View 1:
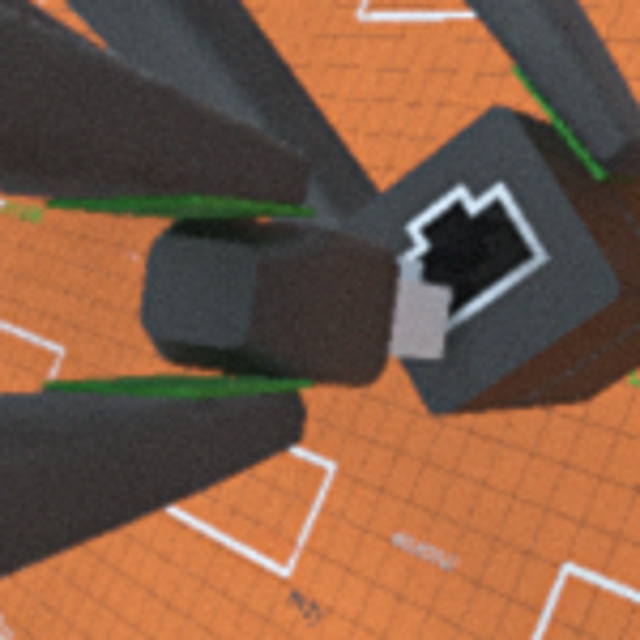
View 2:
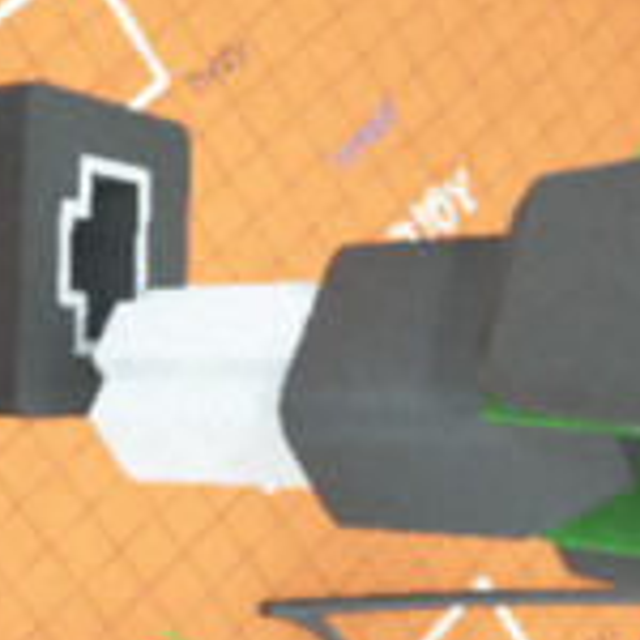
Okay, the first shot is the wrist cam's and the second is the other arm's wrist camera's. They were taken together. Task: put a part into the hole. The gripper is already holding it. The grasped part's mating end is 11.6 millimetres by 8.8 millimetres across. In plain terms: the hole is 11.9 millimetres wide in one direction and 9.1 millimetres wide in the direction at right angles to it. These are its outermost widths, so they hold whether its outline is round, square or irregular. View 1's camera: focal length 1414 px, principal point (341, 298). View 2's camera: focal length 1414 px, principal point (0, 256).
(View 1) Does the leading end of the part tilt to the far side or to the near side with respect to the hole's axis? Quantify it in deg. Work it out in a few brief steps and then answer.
If it were straight, the part would be seen about 28° from end-on
It's seen about 27° from end-on
Its rear end leans 28 - 27 = 1° to the near side, so its leading end points to the far side
Answer: Far side, 1°
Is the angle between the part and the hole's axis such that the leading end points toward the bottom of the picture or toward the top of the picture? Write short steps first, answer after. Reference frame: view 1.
Leading end at (391, 316)
30 mm back along its center line: (218, 293)
If it were straight, that would be at (208, 308)
The difference has a component of 15.5 px toward the top of the picture
At about 13.04 px/mm, that's 15.5 / 13.04 = 1.2 mm
Its rear end leans asin(1.2 / 30) = 2° that way, so its leading end points toward the bottom of the picture
Answer: Down
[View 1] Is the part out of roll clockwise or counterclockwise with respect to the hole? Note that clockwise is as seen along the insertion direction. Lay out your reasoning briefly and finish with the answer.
Across its leading end, its midline runs from (385, 362) to (398, 270)
Matched to the hole, that would run from (413, 355) to (370, 278)
So it's rolled about 40° clockwise
Answer: Clockwise
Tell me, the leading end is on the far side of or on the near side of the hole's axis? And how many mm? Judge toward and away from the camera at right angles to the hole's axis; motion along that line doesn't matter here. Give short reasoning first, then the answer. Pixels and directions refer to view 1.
View 1: leading end at (391, 316), hole at (468, 261)
View 2: leading end at (136, 383), hole at (112, 259)
Let g be the gap along the axis, d the offset away from view 1's camera, and s the offset downward in view 1
s ≈ 5.8 mm
In view 1 it looks 6.5 mm out along the axis: 0.42 g + 0.9 d - 0.05 s = 6.5
In view 2 it looks 1.6 mm out along the axis: 0.84 g - 0.36 d + 0.39 s = 1.6
Solving: g = 2.0 mm, d = 6.6 mm
Answer: Far side, 6.6 mm
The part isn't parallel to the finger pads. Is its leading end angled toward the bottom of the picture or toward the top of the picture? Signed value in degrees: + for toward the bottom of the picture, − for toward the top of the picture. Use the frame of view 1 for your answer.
4
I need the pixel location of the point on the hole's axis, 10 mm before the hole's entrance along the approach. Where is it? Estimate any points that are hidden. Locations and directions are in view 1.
(420, 255)
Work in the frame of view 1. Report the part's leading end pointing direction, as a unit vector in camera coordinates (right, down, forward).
[0.47, 0.07, 0.88]
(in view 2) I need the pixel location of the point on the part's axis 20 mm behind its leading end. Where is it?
(412, 383)
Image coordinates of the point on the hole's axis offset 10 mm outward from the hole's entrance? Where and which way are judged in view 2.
(239, 257)
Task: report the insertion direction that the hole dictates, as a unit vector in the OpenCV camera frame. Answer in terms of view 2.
[-0.80, 0.01, 0.60]
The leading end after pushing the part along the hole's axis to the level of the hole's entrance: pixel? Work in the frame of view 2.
(112, 381)
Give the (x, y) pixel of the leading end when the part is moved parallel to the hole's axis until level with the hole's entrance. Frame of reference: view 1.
(401, 317)
